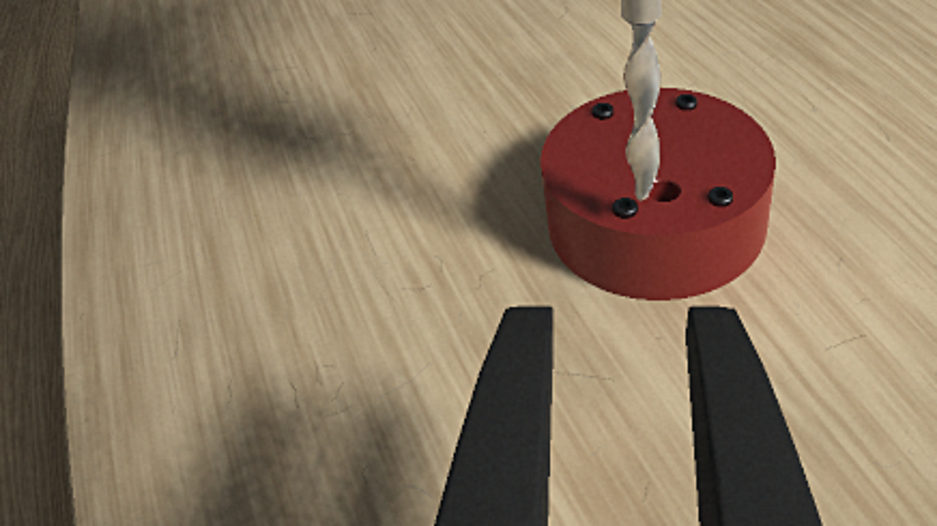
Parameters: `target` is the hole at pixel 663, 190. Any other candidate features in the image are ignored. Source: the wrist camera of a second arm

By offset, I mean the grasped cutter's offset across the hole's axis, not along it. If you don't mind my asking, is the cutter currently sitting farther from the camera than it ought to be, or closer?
closer
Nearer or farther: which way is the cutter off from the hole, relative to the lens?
Nearer
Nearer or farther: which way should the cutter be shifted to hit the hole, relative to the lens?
Farther
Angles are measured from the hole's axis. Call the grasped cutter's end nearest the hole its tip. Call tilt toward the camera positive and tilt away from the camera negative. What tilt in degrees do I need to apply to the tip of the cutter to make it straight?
-3°
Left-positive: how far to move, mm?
-5.1 mm
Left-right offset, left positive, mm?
5.1 mm
